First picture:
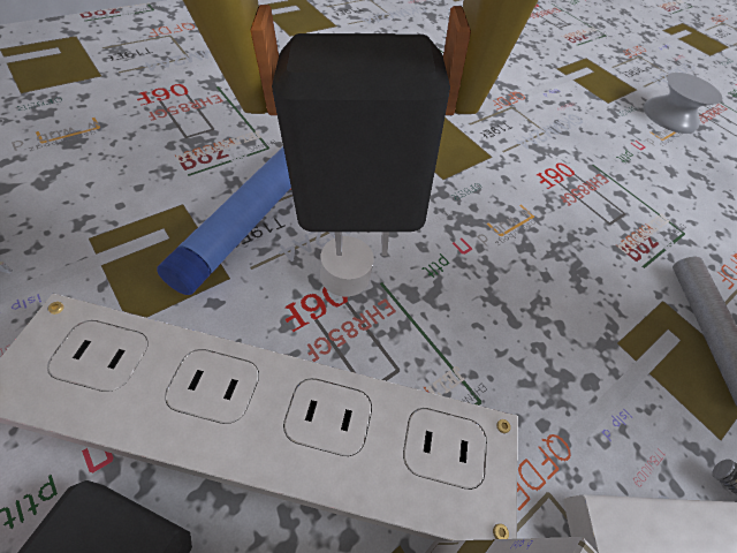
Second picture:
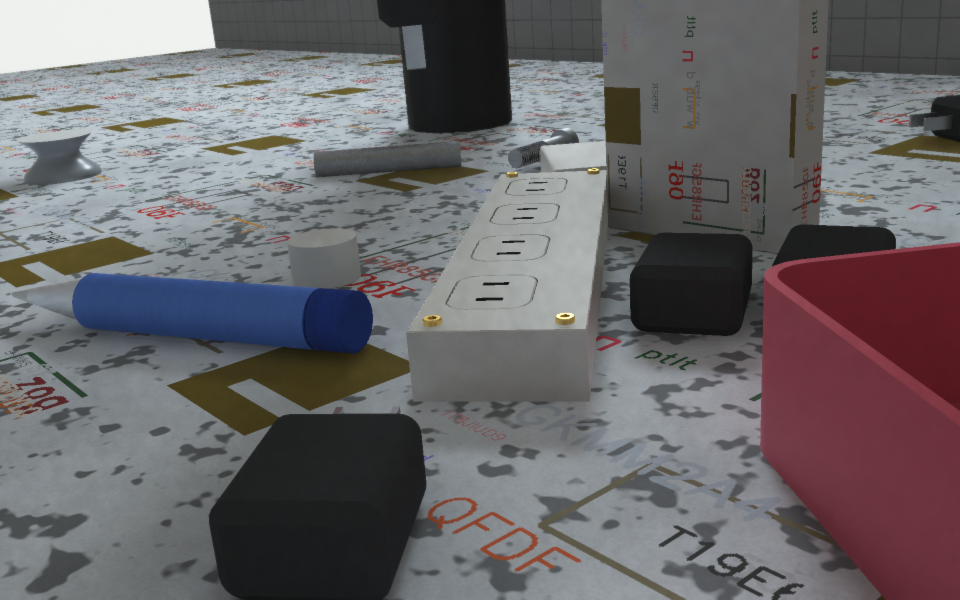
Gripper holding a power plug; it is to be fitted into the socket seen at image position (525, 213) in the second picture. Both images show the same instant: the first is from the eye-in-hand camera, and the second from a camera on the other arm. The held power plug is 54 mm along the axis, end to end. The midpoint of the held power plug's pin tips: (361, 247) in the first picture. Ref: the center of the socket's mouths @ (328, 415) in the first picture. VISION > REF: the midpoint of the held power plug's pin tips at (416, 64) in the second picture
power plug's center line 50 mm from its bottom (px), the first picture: (361, 75)
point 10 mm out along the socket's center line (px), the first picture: (330, 407)
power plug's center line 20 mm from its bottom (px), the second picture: (408, 3)
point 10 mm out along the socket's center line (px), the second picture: (523, 185)
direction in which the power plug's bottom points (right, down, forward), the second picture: [0.09, 0.90, 0.43]
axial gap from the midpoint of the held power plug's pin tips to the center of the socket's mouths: 53 mm
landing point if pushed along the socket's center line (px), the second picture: (429, 218)
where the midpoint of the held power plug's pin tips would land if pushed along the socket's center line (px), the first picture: (346, 329)
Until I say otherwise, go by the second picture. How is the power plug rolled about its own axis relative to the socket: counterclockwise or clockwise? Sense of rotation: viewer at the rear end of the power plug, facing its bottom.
counterclockwise
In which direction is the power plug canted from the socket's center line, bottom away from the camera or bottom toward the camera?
away
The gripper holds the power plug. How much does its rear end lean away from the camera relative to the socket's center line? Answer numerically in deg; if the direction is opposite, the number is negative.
-6.7
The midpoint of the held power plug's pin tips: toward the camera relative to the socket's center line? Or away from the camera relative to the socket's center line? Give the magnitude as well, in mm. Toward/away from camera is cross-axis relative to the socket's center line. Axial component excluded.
away, 4 mm
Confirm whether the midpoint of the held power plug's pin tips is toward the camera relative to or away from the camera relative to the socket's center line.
away
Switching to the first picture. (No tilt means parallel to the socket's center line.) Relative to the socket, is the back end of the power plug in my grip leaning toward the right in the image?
No
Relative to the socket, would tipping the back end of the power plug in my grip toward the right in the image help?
Yes
